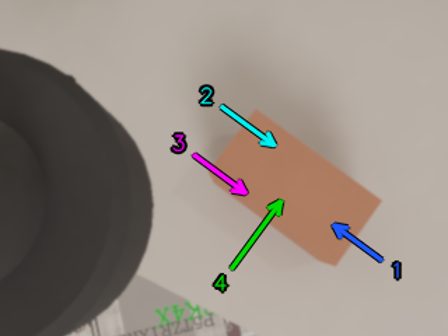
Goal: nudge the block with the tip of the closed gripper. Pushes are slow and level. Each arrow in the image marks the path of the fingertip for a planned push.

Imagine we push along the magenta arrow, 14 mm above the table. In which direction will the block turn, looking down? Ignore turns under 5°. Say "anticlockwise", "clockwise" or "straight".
anticlockwise

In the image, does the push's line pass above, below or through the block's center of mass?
Below it

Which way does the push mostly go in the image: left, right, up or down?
right

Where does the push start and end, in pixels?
From (194, 155) to (245, 192)
